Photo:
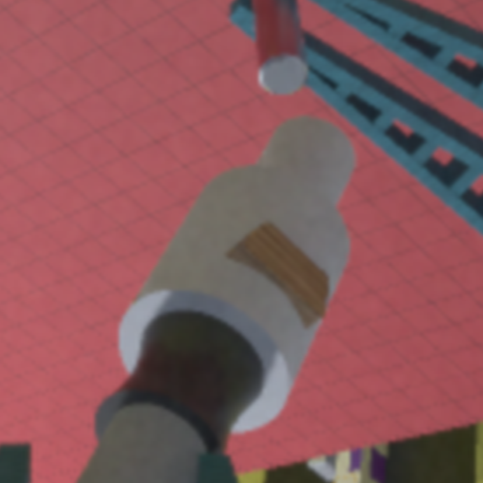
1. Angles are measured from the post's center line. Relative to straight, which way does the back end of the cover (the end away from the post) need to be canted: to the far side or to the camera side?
Far side
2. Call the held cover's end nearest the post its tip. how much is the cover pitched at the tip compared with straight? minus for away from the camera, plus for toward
-7°
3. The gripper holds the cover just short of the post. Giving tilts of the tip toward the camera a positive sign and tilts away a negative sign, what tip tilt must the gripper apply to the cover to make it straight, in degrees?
+7°
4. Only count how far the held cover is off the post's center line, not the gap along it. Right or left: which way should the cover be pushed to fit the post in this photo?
It should be pushed to the left.
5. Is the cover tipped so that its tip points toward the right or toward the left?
Its tip points toward the right.
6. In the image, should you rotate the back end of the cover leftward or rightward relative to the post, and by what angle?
Rightward, 20°
